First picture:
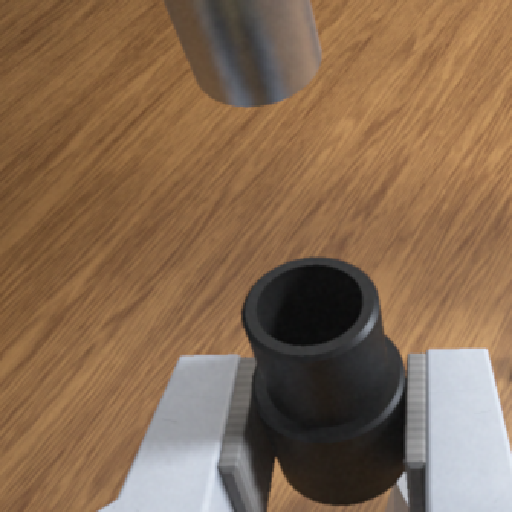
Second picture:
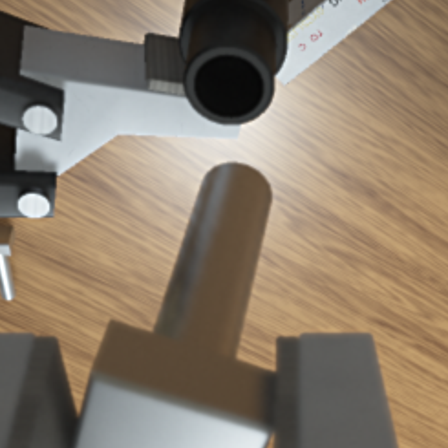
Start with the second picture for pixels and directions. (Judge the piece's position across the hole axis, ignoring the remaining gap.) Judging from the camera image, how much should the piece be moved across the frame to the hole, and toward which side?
2.0 mm toward the left
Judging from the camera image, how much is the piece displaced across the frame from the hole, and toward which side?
2.0 mm toward the right
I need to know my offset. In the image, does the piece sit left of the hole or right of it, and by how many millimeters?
Right of it, 2.0 mm
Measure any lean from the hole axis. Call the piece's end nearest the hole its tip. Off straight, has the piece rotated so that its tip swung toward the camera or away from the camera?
Away from the camera
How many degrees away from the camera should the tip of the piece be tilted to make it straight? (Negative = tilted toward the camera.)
-3°
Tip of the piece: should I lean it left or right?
Left.
